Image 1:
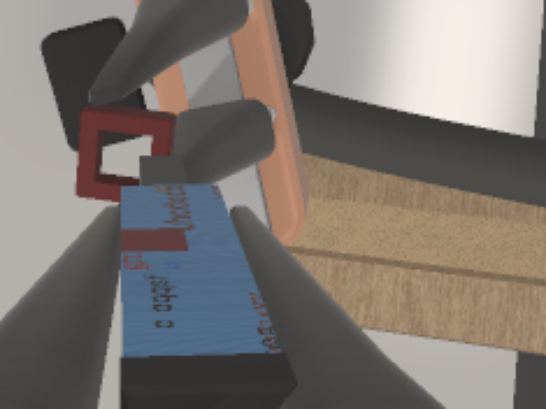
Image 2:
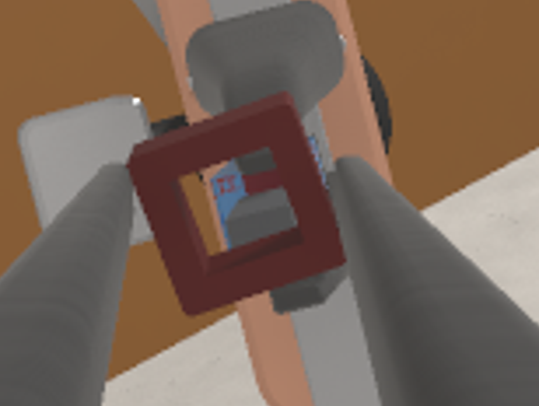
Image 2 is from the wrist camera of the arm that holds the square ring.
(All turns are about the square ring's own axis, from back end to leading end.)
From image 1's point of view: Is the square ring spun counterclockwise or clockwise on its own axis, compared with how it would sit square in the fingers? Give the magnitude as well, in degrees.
Clockwise, 19°
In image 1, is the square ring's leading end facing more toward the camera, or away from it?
Toward
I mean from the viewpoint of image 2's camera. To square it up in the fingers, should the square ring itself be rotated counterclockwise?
No
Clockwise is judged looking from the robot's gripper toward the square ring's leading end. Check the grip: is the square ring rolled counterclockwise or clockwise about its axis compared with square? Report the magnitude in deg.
Counterclockwise, 19°
